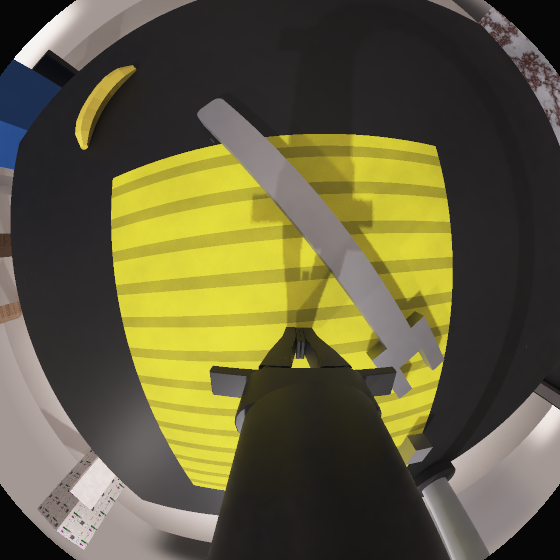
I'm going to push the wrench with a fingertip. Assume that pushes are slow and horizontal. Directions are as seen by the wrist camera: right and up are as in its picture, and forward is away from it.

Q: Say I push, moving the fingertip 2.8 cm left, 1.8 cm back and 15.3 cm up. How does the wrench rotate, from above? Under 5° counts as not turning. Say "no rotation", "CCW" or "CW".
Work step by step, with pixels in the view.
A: The push goes from (298, 335) to (260, 131).
In the view, it goes mostly up.
The center of mass is at (341, 256).
The push's line passes left of the center of mass.
Pushing up, left of the center of mass, turns it clockwise.
Answer: CW

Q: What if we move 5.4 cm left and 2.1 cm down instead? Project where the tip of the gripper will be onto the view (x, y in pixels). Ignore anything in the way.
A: (226, 359)

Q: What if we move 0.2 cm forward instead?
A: (298, 334)

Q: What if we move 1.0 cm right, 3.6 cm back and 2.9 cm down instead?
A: (319, 393)

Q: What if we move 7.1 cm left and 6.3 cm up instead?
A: (203, 249)

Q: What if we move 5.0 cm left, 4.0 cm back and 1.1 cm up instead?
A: (214, 332)

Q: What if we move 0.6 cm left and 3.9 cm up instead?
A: (290, 281)
